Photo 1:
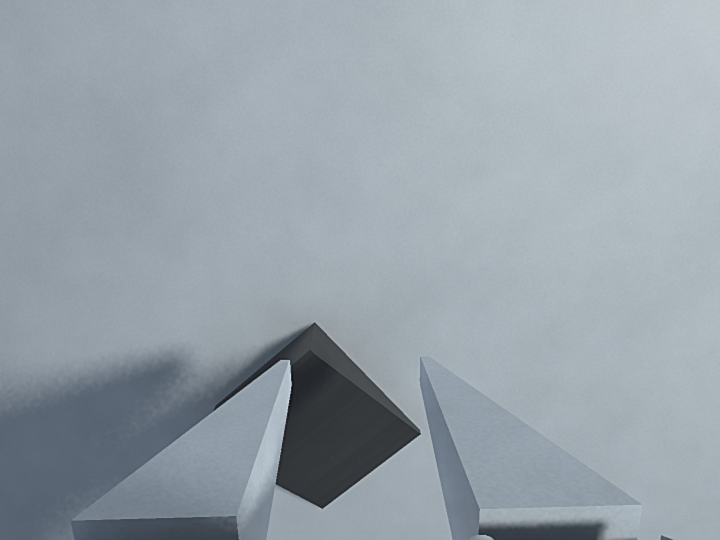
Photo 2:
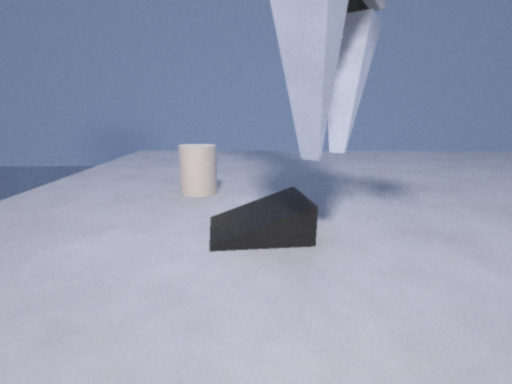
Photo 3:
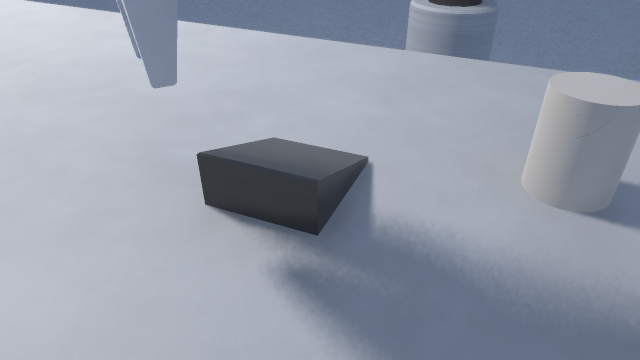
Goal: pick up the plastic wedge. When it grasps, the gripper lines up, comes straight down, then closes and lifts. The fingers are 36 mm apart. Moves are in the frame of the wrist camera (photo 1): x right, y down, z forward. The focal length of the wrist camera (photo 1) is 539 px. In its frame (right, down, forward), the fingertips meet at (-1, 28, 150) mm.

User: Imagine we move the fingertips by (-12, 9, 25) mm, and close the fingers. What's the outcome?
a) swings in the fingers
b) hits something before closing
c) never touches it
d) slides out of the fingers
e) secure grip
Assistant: c
